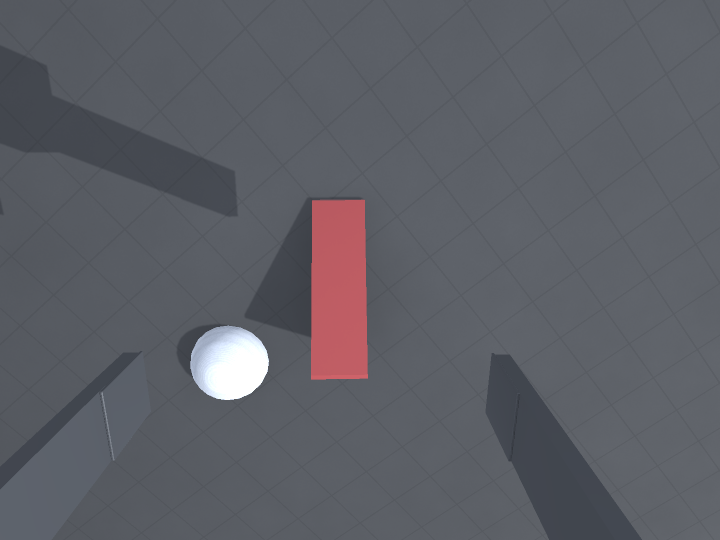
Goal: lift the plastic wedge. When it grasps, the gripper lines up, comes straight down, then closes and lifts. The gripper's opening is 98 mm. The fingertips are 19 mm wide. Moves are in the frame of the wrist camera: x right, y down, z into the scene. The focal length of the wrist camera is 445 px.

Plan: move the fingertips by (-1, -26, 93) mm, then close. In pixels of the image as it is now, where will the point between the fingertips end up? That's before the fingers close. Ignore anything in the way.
(334, 283)

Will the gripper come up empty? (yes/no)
no
